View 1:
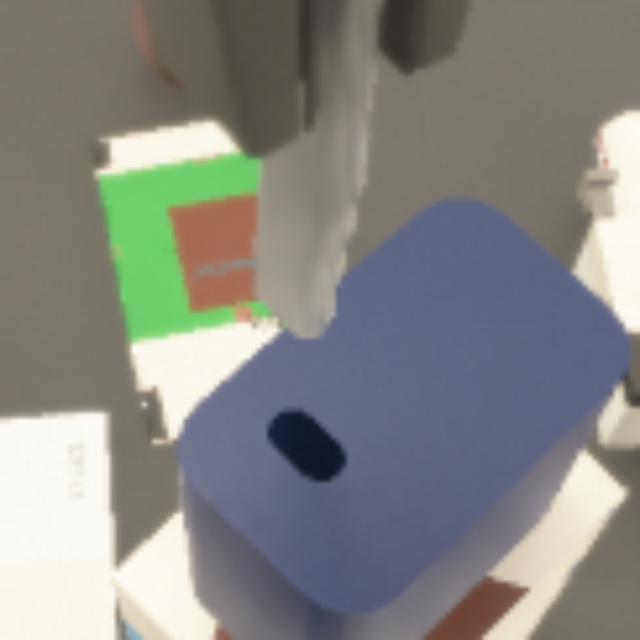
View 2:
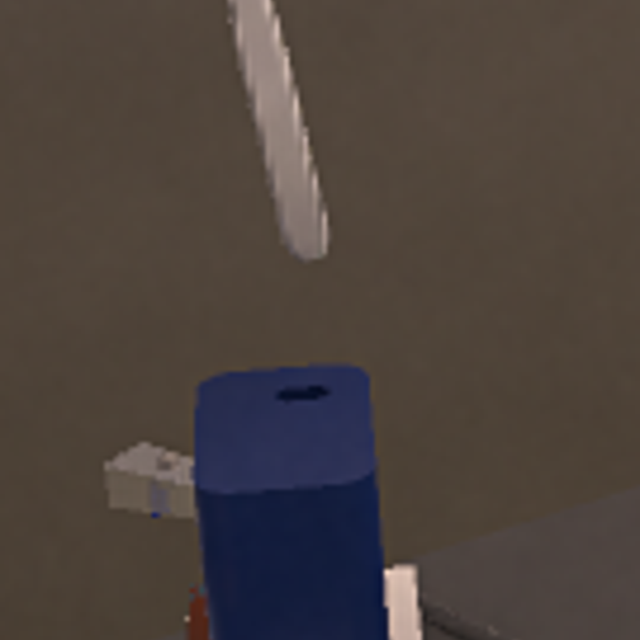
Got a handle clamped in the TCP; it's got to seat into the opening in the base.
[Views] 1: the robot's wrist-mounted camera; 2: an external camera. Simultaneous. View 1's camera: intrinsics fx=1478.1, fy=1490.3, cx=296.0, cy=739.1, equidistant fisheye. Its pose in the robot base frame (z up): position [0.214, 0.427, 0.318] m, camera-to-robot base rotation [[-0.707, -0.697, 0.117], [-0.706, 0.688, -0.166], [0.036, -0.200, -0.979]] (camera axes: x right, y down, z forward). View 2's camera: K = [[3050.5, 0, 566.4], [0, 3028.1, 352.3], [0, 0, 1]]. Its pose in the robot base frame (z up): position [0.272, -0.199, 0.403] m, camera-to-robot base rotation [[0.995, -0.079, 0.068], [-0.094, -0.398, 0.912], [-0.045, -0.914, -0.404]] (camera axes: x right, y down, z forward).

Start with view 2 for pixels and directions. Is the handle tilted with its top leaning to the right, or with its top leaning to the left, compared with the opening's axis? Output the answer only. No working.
left
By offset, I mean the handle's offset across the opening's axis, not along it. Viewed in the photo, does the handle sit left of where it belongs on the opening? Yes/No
No
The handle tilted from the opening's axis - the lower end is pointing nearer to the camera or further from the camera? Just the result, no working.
nearer
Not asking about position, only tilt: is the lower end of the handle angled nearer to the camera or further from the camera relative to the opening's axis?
nearer
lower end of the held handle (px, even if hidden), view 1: [290, 311]
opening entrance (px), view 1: [306, 445]
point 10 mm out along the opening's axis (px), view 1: [310, 412]
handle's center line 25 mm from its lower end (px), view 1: [301, 234]
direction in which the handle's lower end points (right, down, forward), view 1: [-0.04, 0.00, 1.00]
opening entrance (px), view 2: [302, 393]
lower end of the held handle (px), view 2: [311, 258]
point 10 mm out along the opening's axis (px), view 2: [298, 349]
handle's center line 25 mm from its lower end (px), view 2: [282, 139]
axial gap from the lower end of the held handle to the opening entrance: 30 mm
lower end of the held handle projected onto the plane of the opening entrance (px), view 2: [323, 392]
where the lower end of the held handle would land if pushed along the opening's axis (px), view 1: [282, 423]
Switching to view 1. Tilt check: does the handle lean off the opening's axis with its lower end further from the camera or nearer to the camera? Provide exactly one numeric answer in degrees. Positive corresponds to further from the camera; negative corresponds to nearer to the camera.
+11.5
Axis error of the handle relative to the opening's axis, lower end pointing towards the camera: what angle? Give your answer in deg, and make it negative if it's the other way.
-11.5
